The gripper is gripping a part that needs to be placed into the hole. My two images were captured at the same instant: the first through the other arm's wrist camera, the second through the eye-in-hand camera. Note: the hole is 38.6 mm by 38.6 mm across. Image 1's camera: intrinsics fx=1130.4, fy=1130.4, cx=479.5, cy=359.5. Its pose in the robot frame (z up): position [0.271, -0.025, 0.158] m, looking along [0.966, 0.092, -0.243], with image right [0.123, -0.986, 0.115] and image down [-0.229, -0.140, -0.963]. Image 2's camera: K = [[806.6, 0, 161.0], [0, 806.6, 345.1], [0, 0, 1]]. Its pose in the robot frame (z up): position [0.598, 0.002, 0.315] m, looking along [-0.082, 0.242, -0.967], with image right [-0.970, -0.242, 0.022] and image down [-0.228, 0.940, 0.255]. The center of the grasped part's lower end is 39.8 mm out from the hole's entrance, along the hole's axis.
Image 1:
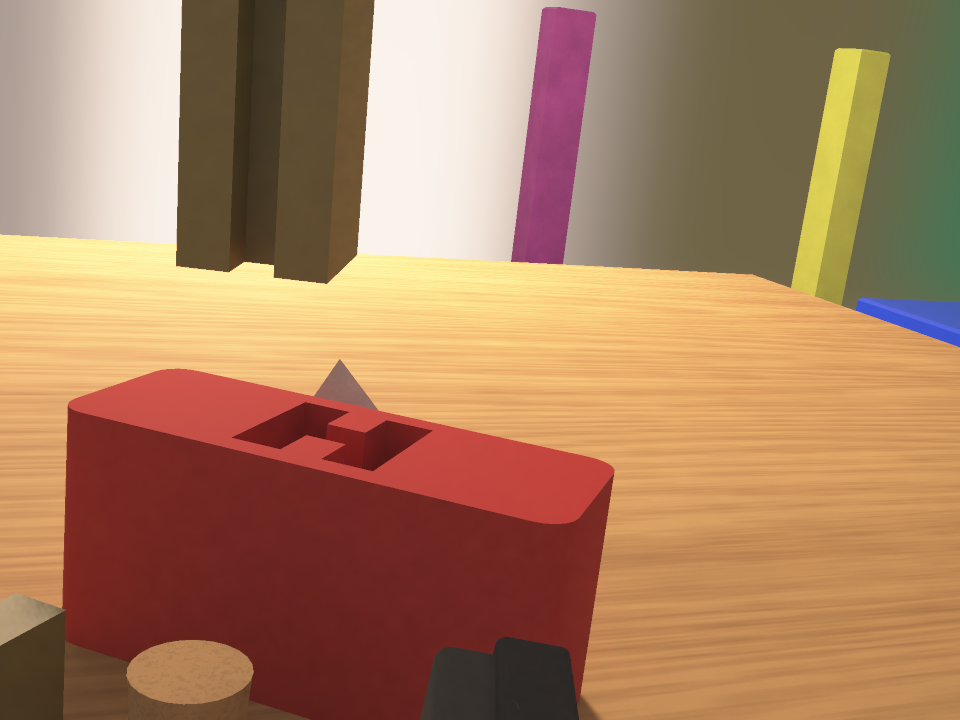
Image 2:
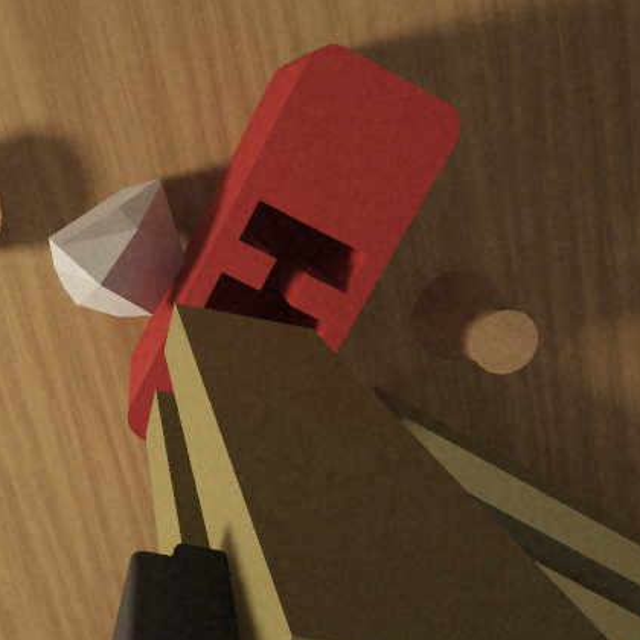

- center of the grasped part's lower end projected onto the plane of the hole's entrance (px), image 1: (261, 403)
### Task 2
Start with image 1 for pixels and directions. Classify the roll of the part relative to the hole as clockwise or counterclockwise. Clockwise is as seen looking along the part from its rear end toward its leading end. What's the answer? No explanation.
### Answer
counterclockwise
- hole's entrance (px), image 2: (284, 282)
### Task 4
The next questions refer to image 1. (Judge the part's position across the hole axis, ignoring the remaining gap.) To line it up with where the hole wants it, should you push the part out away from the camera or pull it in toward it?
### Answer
Pull in
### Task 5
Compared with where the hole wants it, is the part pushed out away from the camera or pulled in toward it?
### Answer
Pushed out
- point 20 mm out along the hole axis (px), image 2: (295, 295)
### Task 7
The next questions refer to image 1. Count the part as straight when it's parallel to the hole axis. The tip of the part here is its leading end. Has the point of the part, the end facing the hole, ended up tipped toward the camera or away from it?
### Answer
Away from it
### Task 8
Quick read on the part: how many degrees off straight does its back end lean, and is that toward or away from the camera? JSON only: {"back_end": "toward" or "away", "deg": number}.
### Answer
{"back_end": "toward", "deg": 2}
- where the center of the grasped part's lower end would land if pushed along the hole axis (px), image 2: (215, 345)
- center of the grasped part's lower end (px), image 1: (271, 260)
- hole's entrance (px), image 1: (336, 433)
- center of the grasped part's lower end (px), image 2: (228, 382)
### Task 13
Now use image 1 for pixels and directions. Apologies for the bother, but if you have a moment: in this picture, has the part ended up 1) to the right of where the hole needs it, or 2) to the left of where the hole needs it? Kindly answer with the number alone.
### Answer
2
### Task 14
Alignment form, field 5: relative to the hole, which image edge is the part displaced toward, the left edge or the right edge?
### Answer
Left edge
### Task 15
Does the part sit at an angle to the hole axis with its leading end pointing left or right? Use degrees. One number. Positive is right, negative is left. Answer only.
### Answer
1
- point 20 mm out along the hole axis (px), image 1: (342, 359)
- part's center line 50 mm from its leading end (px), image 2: (261, 457)
